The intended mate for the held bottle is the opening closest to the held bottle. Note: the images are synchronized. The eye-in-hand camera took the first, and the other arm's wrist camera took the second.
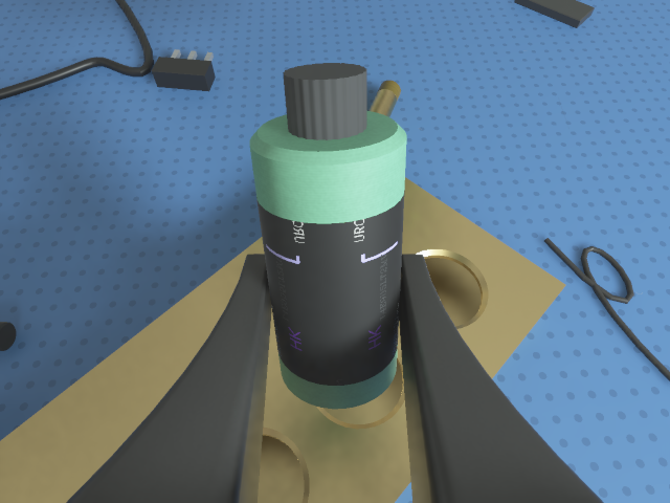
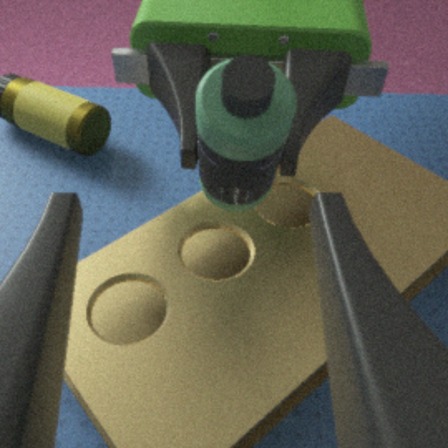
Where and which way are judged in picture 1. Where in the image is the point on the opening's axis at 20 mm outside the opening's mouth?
(360, 357)
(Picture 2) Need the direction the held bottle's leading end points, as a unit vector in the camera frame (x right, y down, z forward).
[0.02, 0.36, 0.93]
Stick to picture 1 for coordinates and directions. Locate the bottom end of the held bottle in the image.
(338, 366)
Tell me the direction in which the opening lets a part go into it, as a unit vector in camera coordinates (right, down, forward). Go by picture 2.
[0.01, 0.72, 0.69]
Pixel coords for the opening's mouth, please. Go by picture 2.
(216, 249)
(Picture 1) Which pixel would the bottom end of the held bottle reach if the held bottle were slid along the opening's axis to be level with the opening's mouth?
(337, 403)
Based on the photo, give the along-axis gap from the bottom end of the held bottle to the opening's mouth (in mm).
41.2
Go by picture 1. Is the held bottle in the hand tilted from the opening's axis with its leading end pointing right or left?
Right
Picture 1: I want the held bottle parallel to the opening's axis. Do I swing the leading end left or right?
Left
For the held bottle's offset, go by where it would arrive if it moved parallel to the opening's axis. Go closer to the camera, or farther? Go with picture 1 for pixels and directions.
Farther.
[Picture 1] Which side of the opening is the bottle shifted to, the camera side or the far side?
The camera side, 11.7 mm.
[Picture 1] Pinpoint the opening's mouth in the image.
(357, 375)
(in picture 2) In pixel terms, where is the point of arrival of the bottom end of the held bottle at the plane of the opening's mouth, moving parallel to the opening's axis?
(232, 234)
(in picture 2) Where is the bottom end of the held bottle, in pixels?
(235, 178)
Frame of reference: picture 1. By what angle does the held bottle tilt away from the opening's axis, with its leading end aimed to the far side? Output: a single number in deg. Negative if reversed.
-24.6
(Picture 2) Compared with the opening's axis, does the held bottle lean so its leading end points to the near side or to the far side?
Far side
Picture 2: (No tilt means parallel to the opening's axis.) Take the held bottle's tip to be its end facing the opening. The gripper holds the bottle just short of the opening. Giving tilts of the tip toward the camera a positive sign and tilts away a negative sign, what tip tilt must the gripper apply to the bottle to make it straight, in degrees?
+25.0°
